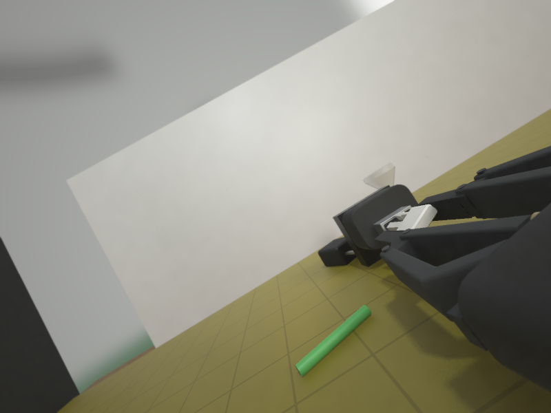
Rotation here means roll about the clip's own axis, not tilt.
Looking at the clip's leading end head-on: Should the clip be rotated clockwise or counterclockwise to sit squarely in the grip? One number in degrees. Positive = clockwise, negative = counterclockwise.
-16
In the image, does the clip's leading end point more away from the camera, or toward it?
away
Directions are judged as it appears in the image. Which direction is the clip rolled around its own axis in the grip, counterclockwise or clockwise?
counterclockwise
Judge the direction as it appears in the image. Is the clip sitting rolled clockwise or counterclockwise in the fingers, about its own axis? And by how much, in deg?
counterclockwise, 16°
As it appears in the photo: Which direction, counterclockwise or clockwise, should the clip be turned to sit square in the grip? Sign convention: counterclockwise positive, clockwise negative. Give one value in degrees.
-16
